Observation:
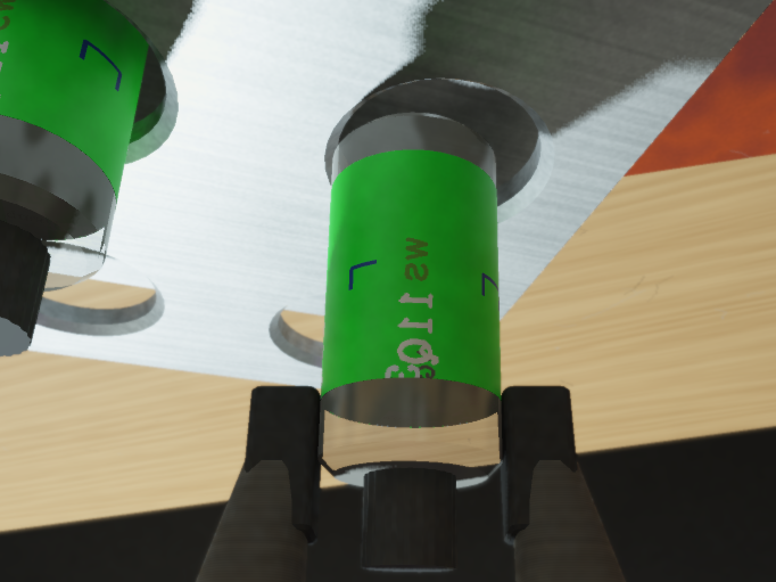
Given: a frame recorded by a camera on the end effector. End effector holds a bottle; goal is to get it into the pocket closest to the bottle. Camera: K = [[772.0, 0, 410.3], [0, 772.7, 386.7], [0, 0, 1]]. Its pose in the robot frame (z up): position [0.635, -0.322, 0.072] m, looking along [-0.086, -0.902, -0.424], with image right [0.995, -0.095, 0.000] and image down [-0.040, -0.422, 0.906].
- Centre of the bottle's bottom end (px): x=414, y=155
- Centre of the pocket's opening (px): x=438, y=167
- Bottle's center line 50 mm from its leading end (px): x=410, y=477
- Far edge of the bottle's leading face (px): x=415, y=192
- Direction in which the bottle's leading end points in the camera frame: [0.01, -0.95, 0.30]
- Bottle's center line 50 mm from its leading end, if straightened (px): x=415, y=464
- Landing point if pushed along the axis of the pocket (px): x=414, y=147
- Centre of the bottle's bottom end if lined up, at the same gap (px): x=439, y=175

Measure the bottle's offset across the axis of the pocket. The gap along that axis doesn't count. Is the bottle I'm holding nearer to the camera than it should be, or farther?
It's nearer than it should be.

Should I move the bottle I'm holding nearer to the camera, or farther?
I should move it farther.

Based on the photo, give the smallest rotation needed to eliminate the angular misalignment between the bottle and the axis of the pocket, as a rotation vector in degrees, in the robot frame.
[-8, 1, 0]

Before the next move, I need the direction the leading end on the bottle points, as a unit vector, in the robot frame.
[0.03, 0.13, -0.99]

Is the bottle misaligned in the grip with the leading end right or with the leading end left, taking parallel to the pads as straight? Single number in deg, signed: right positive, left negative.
1

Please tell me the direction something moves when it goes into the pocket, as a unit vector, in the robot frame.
[0.00, 0.00, -1.00]

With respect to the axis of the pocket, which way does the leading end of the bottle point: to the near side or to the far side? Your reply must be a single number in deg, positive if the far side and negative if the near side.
-8

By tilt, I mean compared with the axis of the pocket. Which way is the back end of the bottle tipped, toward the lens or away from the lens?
Away from the lens

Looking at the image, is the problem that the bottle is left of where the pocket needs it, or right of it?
It's left of it.

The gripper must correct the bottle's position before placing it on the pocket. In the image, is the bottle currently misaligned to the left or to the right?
To the left

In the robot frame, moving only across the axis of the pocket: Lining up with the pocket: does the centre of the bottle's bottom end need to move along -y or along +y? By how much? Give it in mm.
-y, 4.9 mm
